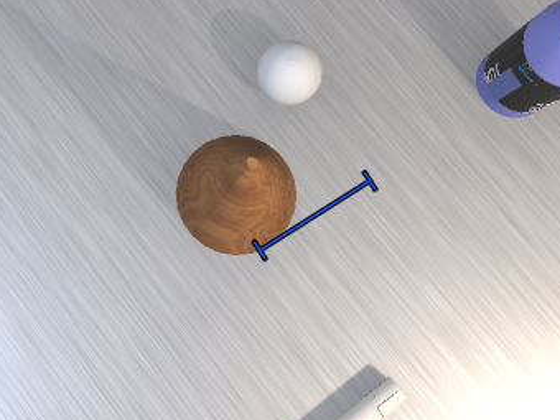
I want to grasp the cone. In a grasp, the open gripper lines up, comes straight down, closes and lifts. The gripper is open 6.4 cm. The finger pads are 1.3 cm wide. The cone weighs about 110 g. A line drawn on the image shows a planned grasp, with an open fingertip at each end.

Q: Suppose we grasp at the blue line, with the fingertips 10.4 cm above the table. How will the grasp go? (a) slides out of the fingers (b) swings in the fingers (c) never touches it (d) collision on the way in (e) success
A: c
